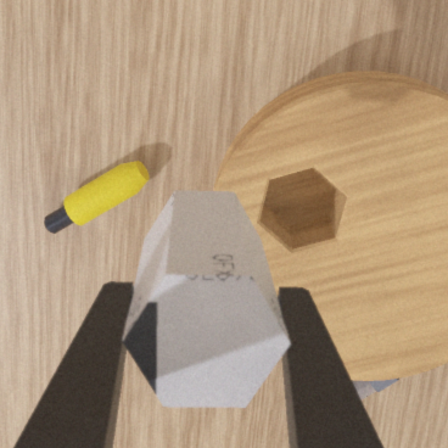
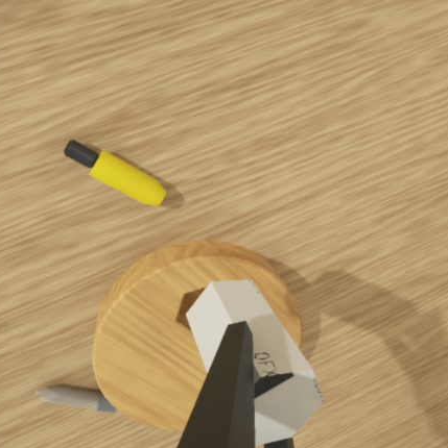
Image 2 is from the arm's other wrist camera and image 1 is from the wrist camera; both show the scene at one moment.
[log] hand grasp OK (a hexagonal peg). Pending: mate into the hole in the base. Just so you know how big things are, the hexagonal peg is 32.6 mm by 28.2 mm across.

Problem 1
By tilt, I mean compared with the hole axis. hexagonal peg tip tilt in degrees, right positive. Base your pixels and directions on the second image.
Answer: -3

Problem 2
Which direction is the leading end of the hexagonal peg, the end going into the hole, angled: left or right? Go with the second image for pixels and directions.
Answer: left

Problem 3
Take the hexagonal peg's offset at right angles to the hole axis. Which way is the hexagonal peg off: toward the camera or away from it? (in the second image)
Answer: Toward the camera, 33.8 mm.

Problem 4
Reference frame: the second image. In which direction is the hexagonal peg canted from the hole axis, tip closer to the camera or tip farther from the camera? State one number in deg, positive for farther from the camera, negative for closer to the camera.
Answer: -6

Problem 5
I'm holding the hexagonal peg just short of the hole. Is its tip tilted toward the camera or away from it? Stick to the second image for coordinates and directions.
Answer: Toward the camera.

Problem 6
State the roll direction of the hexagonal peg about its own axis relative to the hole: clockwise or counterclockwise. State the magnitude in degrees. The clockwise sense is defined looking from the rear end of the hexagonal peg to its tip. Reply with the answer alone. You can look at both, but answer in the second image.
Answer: 20° clockwise
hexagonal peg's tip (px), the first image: (203, 239)
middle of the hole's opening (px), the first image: (303, 210)
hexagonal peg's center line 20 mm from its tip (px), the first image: (204, 272)
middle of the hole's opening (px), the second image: (206, 311)
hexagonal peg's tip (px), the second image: (226, 311)
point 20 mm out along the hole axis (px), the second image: (213, 332)
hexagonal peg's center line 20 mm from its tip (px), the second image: (243, 343)
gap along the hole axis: 55.8 mm
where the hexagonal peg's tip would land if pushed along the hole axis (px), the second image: (203, 255)
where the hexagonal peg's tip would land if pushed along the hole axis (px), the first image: (217, 173)
